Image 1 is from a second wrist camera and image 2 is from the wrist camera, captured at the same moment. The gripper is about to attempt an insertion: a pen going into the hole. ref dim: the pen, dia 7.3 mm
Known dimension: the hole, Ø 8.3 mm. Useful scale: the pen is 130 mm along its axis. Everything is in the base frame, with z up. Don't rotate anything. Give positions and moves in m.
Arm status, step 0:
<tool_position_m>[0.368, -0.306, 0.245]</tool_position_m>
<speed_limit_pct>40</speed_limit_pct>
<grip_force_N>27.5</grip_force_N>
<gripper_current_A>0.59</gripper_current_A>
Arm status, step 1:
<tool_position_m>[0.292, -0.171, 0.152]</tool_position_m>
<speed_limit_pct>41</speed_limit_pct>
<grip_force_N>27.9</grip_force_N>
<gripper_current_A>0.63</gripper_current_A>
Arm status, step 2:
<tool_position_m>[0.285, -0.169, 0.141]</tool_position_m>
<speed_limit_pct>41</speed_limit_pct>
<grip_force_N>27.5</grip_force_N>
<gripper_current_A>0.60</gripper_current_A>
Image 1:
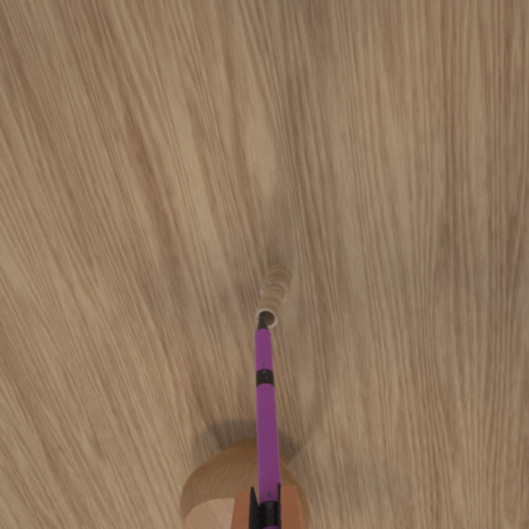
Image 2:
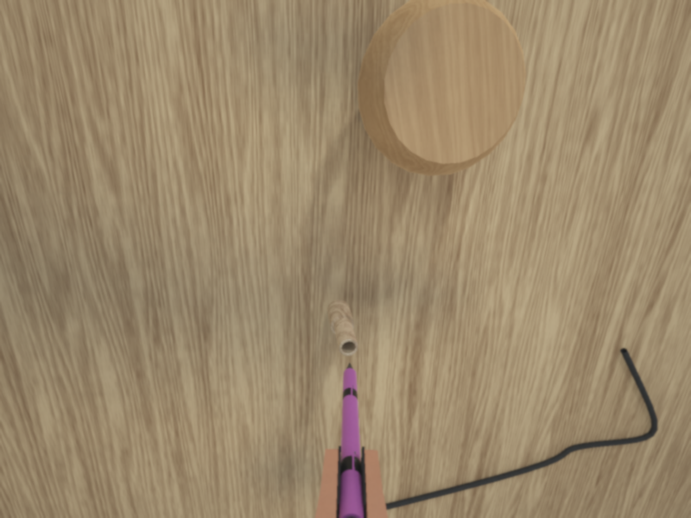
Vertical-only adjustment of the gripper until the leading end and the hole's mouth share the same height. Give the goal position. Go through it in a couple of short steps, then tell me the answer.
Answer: Now at [0.285, -0.169, 0.141]
Move by [0.000, 0.000, -0.006]
x: 0.285 + 0.000 = 0.285
y: -0.169 + 0.000 = -0.169
z: 0.141 - 0.006 = 0.135
Final answer: [0.285, -0.169, 0.135]

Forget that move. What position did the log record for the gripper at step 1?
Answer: [0.292, -0.171, 0.152]

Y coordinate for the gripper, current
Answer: -0.169 m
